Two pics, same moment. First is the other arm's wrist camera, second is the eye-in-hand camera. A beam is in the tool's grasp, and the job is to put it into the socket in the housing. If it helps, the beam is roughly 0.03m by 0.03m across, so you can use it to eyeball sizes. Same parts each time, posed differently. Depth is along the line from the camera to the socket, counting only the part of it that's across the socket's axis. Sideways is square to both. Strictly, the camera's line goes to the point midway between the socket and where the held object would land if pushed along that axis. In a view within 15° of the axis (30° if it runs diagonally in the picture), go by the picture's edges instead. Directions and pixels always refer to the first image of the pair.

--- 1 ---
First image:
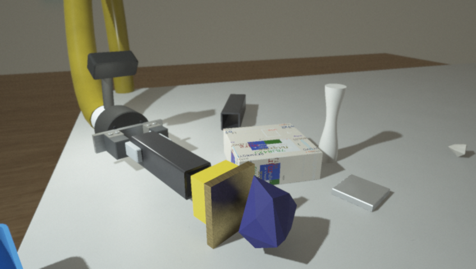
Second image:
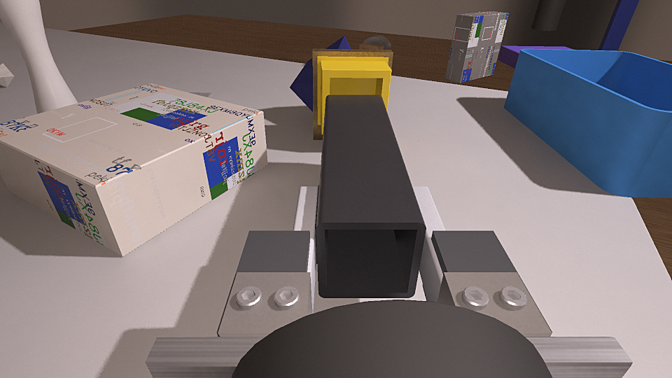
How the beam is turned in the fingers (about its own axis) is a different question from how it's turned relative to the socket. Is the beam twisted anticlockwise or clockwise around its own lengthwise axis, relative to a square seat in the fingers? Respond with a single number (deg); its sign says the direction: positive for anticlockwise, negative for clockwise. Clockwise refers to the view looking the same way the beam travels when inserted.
0
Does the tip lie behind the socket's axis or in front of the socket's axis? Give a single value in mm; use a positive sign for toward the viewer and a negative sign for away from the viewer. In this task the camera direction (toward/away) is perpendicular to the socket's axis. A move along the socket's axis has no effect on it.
-4.4
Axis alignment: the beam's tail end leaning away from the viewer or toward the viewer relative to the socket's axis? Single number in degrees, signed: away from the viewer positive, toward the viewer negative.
3
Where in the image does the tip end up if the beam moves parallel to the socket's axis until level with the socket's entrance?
[212, 188]
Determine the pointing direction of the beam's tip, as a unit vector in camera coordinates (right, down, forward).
[0.68, 0.27, -0.68]

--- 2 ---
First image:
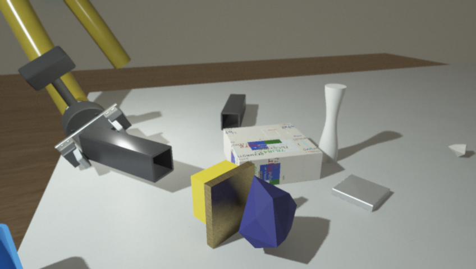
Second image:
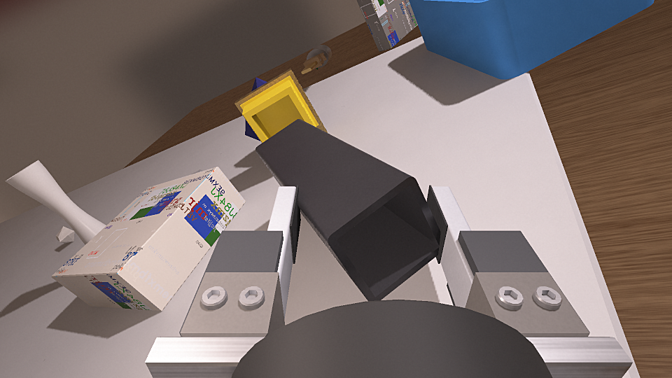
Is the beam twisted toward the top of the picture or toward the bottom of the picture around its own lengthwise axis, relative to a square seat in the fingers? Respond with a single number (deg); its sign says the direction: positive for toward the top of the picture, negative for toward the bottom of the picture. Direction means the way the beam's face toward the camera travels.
30
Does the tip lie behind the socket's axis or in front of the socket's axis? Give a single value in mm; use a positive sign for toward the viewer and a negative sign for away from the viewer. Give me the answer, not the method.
2.9
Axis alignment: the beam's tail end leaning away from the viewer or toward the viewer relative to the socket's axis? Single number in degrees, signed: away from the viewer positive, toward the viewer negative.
-10
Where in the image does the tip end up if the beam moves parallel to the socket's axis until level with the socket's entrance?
[206, 188]
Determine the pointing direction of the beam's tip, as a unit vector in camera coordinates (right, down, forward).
[0.87, 0.19, -0.45]
